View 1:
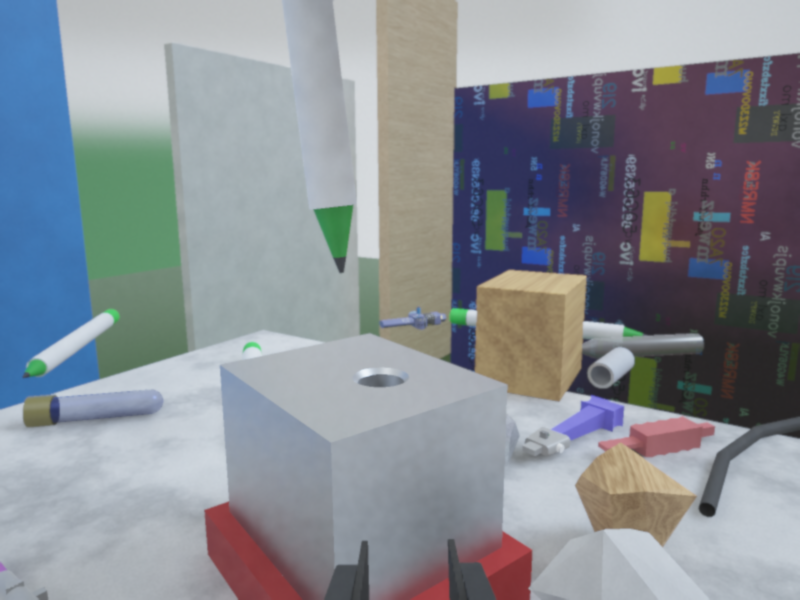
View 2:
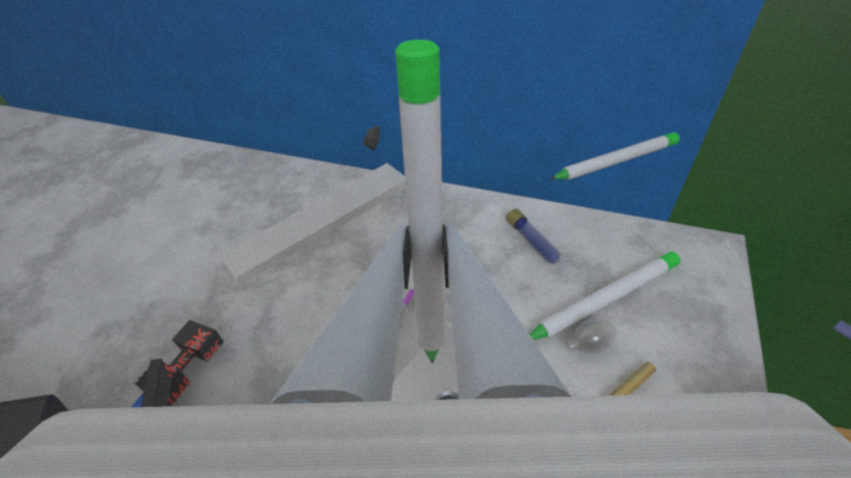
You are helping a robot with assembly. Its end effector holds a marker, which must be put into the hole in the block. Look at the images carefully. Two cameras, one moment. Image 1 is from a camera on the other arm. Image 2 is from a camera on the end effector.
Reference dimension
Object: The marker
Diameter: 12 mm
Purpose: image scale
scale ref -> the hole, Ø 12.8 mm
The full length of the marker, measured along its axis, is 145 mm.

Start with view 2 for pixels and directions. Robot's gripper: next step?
Swing the marker's top 6° closer to the camera, pivoting on its bottom. Move the marker 6.2 mm right and 8.6 mm closer to the camera. Then guide it straight in.
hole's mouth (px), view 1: [380, 377]
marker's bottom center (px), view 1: [341, 273]
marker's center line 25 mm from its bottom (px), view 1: [329, 174]
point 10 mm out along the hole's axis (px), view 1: [380, 341]
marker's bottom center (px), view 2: [432, 362]
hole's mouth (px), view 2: [448, 405]
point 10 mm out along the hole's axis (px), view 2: [447, 396]
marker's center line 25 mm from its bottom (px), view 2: [430, 328]
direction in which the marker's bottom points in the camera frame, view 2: [0.04, 0.76, 0.64]
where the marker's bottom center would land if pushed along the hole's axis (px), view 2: [435, 390]
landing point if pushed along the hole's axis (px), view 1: [344, 382]
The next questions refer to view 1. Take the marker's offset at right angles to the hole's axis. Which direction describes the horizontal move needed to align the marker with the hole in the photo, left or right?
Right
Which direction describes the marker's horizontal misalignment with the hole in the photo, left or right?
Left
